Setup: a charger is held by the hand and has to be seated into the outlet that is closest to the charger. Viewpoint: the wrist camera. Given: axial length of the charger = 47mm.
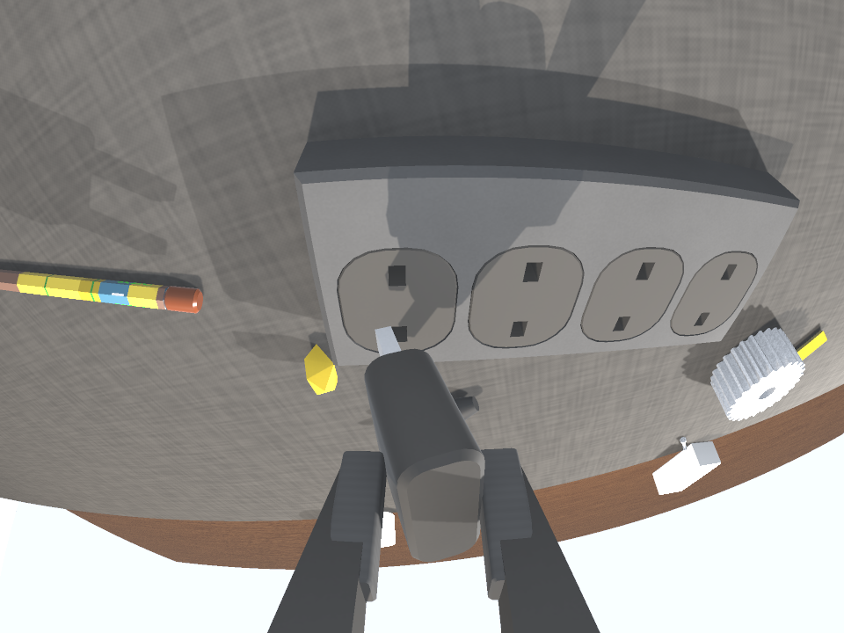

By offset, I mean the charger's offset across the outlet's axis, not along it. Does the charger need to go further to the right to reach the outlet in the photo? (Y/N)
Y
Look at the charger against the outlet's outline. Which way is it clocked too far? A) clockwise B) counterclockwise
B
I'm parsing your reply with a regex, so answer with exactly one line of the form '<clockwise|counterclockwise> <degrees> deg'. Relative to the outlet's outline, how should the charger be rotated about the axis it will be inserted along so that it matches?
clockwise 2 deg
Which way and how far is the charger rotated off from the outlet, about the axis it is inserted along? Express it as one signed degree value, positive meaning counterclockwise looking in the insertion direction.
+2°
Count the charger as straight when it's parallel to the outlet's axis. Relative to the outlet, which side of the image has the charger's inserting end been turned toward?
Left
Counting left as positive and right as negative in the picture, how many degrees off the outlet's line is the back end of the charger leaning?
-12°
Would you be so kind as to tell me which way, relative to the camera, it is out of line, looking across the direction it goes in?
Away from the camera
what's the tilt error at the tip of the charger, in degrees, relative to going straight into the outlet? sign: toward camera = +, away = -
-15°
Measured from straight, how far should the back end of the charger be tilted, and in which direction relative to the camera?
15°, away from the camera
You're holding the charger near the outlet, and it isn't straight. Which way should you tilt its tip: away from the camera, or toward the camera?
toward
